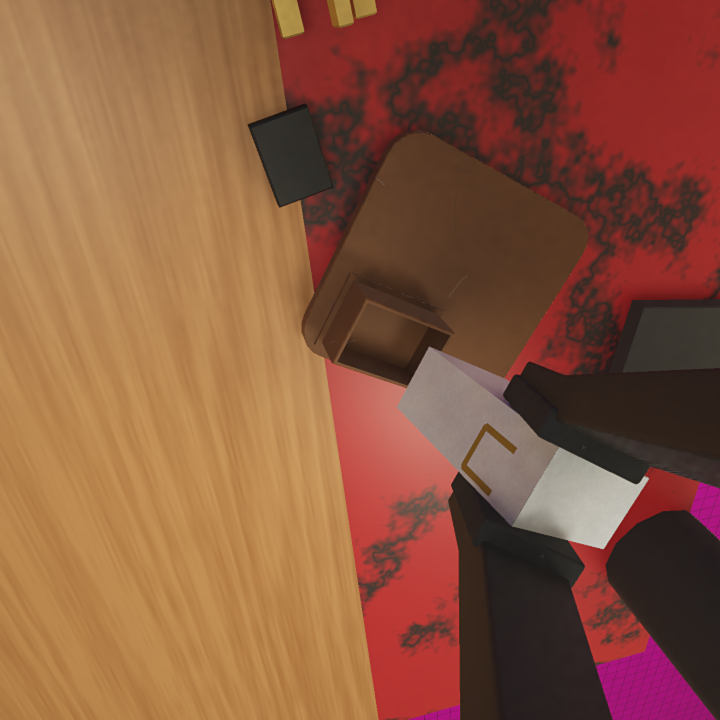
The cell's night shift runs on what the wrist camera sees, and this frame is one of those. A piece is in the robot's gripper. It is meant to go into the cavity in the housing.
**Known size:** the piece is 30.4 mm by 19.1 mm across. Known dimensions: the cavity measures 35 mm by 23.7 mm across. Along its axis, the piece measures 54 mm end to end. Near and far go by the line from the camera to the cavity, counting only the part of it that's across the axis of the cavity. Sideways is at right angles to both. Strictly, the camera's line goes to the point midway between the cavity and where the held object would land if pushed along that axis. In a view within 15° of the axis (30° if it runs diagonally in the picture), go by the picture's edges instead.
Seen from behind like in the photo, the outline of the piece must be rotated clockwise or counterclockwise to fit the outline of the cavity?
counterclockwise
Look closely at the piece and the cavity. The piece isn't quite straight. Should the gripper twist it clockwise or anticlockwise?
anticlockwise
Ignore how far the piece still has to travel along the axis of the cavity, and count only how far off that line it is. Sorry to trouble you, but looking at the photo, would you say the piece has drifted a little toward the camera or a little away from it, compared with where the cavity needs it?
toward
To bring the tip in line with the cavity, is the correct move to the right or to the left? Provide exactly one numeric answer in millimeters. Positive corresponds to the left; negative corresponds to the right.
6.7
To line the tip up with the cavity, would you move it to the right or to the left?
left
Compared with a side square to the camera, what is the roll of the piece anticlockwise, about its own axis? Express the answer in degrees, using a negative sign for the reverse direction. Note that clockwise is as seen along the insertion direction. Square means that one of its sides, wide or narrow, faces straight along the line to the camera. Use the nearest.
15
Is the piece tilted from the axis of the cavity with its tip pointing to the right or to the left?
left
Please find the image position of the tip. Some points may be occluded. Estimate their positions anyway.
x=453, y=392
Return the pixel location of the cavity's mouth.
x=394, y=348
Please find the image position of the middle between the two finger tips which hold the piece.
x=523, y=450
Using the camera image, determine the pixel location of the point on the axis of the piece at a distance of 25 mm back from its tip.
x=504, y=435
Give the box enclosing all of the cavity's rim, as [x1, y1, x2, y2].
[337, 302, 450, 389]
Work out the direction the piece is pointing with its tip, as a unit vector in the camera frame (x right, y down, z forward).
[-0.38, -0.38, 0.84]
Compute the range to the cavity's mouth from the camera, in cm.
21.5 cm
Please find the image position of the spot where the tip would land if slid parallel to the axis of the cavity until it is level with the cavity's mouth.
x=403, y=327
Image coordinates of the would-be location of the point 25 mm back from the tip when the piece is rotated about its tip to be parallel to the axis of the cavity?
x=492, y=443
